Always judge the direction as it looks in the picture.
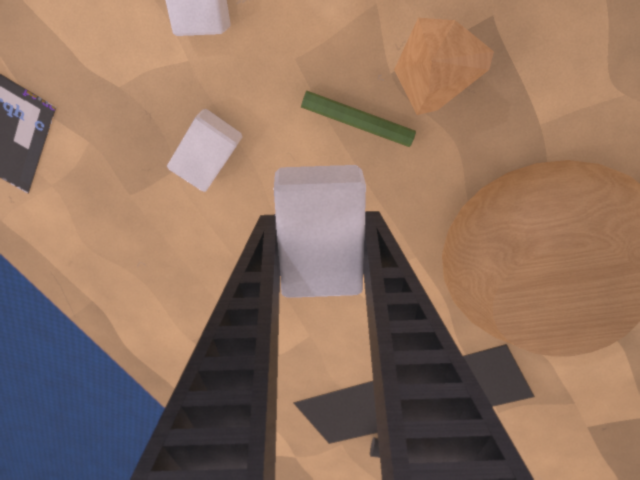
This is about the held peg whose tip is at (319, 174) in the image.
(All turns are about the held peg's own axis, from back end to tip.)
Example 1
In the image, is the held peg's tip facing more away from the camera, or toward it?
toward

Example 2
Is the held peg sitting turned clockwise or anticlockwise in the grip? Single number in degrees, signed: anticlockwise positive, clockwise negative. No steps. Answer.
1
